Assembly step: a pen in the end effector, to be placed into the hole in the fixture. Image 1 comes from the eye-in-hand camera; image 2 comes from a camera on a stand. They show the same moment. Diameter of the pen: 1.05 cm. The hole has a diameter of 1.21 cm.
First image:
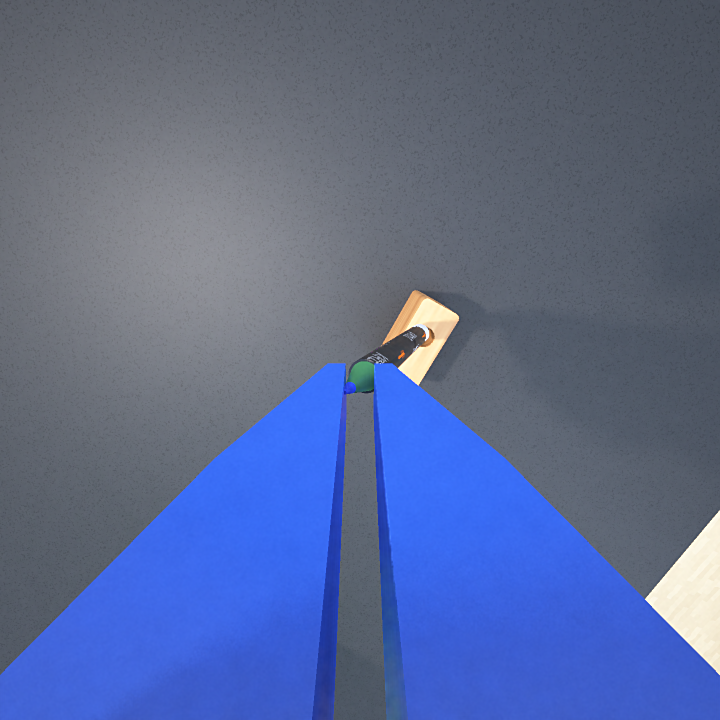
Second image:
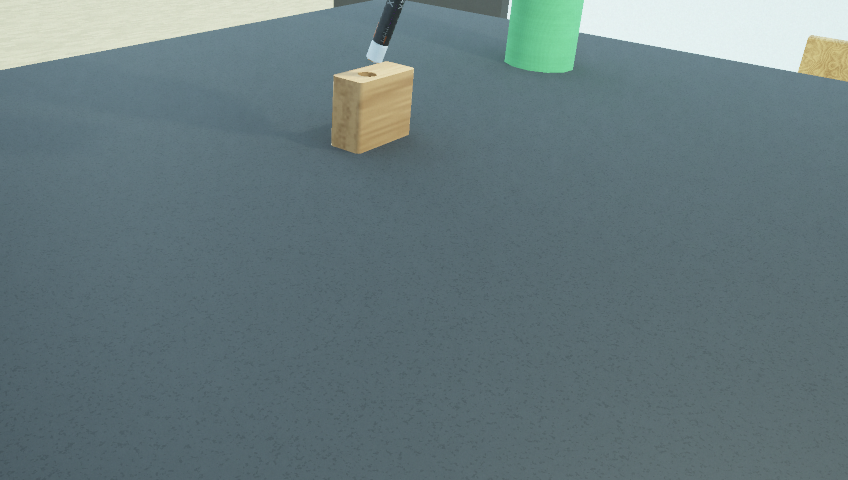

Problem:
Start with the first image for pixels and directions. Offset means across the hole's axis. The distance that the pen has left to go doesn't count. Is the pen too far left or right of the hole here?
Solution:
left

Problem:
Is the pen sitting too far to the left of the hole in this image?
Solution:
Yes

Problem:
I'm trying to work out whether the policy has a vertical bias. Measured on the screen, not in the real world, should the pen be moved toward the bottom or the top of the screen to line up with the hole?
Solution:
Bottom

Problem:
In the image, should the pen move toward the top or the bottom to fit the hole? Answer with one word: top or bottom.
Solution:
bottom

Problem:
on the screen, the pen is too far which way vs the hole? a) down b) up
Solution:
b

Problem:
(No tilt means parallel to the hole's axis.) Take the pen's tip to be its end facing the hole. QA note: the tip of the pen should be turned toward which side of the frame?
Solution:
Left

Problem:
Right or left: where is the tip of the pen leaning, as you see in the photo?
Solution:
right

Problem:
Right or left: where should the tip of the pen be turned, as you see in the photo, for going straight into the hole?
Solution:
left

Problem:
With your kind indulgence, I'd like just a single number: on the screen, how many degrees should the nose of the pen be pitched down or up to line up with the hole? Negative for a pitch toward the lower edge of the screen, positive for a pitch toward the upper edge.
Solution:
+5°

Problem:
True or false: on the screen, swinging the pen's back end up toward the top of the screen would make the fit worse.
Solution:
True

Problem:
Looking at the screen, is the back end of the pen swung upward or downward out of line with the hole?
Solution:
upward
